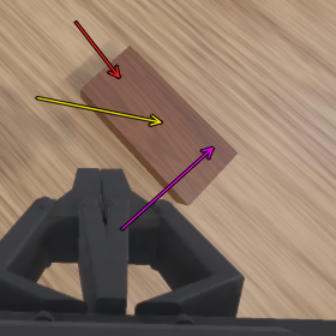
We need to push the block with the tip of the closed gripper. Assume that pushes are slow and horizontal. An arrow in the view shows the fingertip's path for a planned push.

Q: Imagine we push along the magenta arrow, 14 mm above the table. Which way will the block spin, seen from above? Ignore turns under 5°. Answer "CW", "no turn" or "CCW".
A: CCW
